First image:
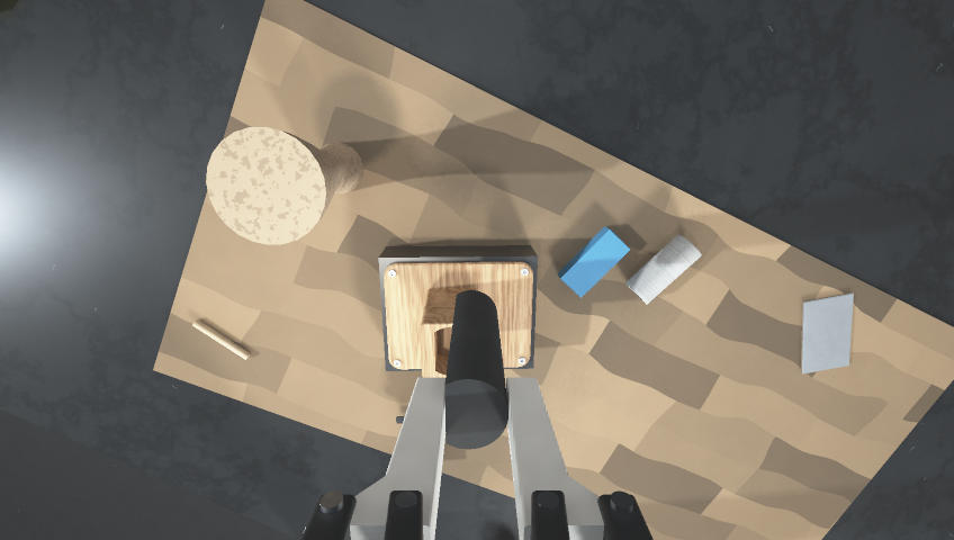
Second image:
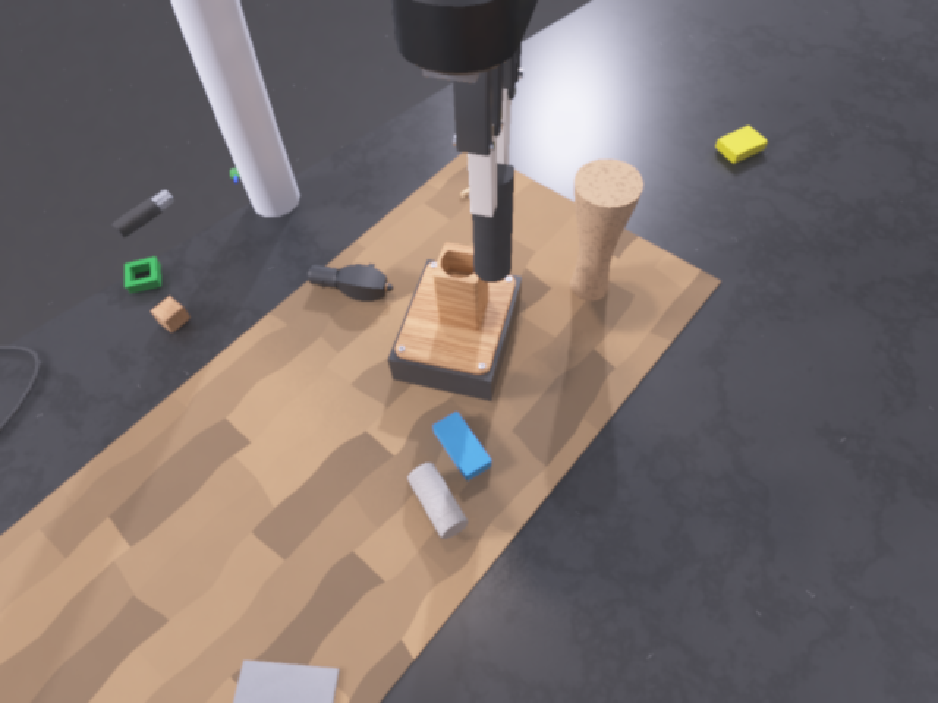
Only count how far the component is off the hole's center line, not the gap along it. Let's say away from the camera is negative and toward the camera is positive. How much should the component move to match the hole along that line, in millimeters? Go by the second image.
-16.4 mm

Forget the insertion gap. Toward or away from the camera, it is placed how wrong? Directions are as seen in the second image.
Too much toward the camera

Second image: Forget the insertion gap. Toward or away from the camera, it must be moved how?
Away from the camera

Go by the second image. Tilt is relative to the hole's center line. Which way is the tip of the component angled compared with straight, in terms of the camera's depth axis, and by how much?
Toward the camera, 2°

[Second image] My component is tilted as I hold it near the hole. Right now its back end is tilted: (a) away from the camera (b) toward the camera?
a

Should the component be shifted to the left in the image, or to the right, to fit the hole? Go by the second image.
It should be shifted to the left.
